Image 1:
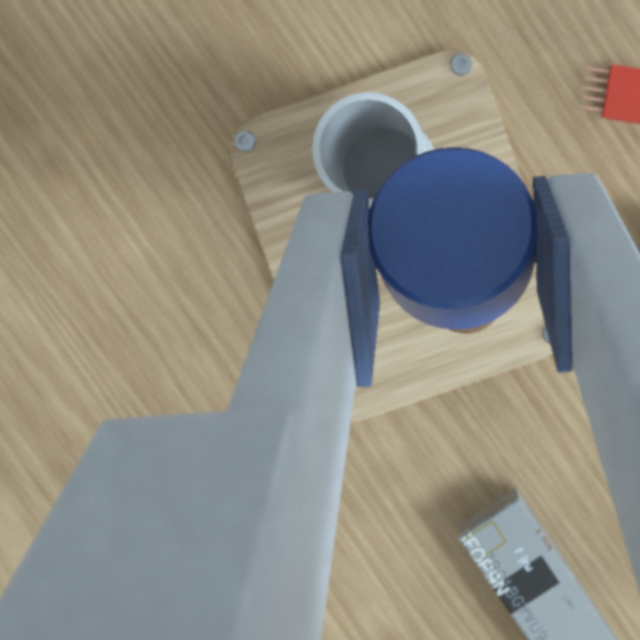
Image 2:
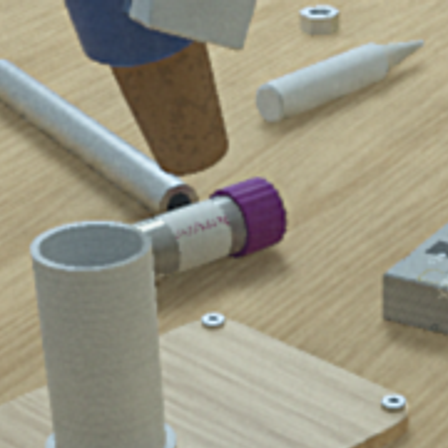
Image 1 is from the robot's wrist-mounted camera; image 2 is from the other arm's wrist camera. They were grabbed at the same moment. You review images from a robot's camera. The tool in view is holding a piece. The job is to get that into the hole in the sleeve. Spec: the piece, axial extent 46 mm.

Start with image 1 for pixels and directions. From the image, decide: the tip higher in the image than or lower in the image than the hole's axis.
lower
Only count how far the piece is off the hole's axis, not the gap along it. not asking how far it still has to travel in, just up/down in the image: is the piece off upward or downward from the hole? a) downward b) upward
a
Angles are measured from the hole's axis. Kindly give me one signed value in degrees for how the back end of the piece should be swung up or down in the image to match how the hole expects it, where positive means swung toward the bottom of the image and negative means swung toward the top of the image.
+17°
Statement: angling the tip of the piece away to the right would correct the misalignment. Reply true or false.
false
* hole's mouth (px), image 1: [368, 149]
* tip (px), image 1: [465, 296]
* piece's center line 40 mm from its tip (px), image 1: [453, 235]
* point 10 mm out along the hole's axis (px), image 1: [363, 143]
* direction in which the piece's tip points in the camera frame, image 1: [0.08, 0.24, 0.97]
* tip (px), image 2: [193, 154]
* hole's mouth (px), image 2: [91, 245]
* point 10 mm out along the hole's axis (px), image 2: [86, 197]
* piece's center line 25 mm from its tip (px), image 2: [156, 49]
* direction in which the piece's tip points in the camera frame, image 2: [0.24, 0.66, 0.71]
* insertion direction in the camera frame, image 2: [0.00, 0.81, 0.58]
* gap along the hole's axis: 6.3 mm
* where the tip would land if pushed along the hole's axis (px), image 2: [195, 182]
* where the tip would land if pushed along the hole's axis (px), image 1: [465, 295]
